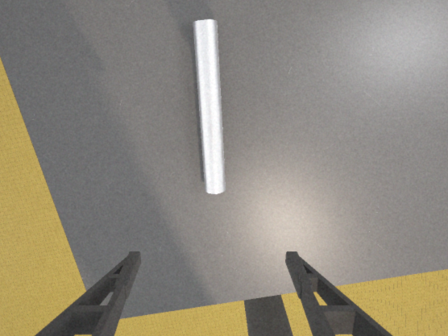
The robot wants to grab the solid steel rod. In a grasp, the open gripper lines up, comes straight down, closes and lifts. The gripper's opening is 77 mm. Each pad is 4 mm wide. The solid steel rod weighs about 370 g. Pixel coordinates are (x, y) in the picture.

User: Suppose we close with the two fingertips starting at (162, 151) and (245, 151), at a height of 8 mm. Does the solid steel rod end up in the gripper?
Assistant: Yes.
